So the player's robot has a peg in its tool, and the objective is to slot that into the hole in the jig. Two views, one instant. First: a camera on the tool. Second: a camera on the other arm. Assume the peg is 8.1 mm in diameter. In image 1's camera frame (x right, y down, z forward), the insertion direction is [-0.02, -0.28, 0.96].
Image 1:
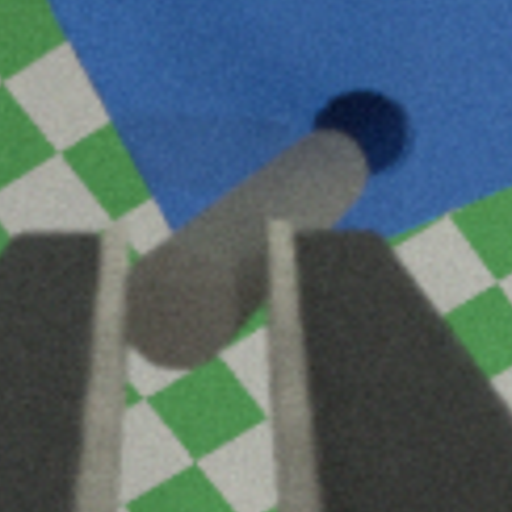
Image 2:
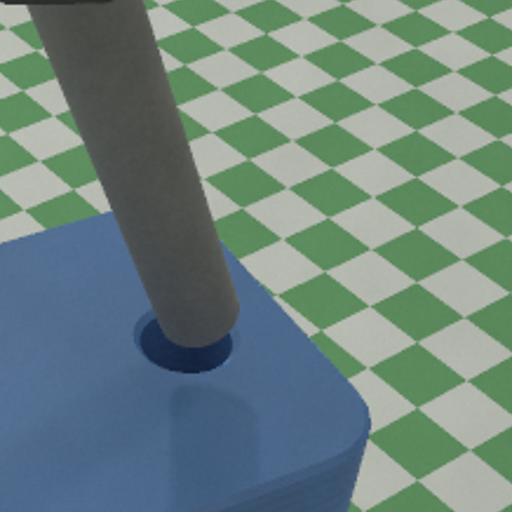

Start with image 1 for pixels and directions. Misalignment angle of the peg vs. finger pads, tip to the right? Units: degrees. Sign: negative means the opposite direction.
13.5

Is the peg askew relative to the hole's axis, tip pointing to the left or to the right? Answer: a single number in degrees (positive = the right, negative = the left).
10.1

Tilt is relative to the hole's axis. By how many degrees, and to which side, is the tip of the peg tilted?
10.1° to the right

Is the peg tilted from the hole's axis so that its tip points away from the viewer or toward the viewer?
away

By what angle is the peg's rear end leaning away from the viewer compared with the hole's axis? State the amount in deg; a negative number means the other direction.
-20.6
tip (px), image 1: [325, 171]
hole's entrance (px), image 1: [359, 138]
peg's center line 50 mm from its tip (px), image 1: [208, 278]
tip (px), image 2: [199, 312]
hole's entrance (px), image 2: [186, 336]
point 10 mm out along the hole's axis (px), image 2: [195, 260]
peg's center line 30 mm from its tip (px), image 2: [123, 105]
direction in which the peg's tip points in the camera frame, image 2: [0.32, 0.43, 0.85]
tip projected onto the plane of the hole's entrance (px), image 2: [193, 361]
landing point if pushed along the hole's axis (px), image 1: [321, 141]
